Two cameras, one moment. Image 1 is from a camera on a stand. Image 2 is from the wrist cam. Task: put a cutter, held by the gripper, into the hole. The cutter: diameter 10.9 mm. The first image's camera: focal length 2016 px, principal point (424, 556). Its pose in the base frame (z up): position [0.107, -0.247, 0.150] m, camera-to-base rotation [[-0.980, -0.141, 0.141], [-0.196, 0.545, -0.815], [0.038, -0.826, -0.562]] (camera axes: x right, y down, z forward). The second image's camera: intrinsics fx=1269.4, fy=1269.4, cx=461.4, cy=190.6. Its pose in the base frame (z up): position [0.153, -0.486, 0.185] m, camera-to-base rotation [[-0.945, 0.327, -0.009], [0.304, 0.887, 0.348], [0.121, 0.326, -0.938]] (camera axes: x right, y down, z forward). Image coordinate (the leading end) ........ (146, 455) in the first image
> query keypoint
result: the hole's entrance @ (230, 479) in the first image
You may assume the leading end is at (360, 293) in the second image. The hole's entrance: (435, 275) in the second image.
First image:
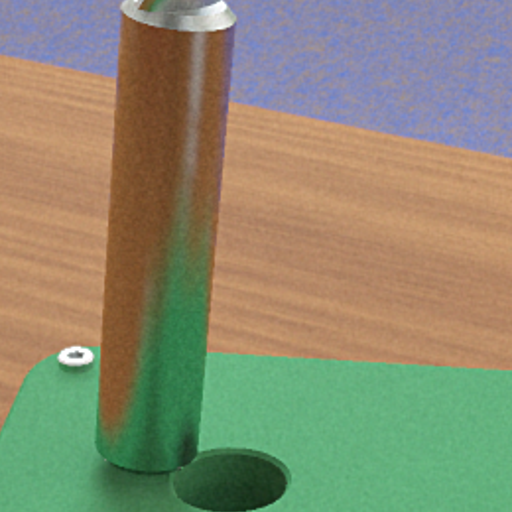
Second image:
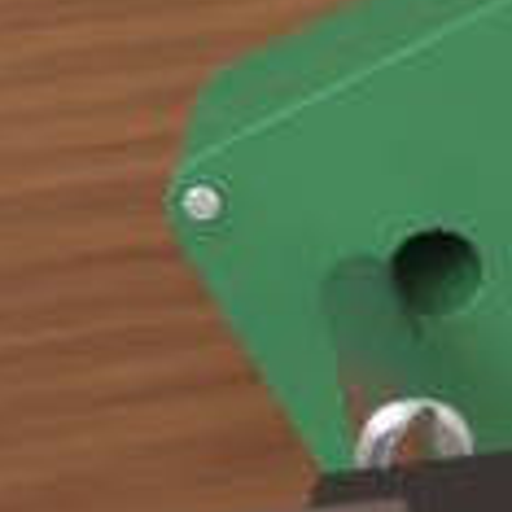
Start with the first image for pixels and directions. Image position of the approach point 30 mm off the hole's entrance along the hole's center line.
(225, 218)

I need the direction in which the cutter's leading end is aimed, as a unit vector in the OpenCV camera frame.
[-0.14, 0.85, 0.51]

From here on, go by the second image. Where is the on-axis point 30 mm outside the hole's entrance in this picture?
(464, 386)

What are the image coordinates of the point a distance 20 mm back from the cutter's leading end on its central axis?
(379, 348)

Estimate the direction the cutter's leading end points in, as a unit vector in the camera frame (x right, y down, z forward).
[-0.18, -0.23, 0.96]

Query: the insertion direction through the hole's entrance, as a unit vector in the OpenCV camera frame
[-0.12, -0.33, 0.94]

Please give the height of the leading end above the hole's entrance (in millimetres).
1 mm

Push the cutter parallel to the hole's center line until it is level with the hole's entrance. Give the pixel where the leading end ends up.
(360, 291)

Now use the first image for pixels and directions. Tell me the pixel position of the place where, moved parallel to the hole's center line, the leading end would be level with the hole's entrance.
(146, 460)

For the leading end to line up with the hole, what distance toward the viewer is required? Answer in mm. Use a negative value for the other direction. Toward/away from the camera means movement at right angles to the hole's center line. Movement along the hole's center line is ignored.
4

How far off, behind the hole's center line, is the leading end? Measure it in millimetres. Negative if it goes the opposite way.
4

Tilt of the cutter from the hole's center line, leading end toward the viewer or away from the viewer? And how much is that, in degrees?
Toward, 3 deg

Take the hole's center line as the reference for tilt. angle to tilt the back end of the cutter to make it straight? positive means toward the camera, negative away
+3°

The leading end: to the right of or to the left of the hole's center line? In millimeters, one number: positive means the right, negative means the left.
-9
